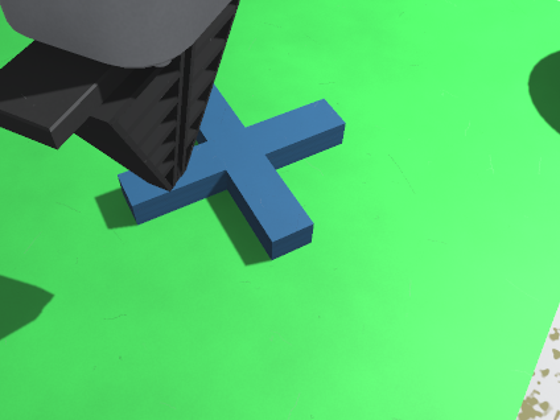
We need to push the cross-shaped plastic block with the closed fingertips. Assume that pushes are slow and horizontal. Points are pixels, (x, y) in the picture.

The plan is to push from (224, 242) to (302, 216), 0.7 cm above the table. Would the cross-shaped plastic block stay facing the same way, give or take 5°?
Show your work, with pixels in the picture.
In the picture, it goes mostly right.
The center of mass is at (236, 158).
The push's line passes below the center of mass.
Pushing right, below the center of mass, turns it counterclockwise.
Answer: No.
